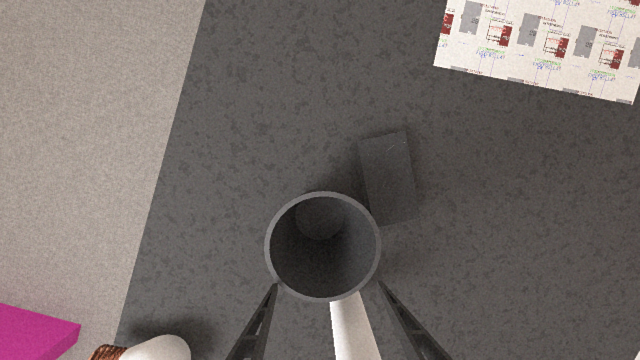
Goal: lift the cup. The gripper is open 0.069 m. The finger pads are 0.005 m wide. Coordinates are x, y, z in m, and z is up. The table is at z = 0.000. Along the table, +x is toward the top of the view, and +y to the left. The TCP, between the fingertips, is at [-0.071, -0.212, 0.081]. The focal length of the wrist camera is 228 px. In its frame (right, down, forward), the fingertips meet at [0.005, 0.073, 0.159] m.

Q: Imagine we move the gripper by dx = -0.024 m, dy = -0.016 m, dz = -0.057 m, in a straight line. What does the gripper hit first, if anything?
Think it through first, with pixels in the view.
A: Path of the gripper's tip: [327, 285] to [340, 272]
Height above the table: 0.081 m to 0.024 m
After 0.003 m, a finger hits the cup at [278, 283].
Answer: The cup
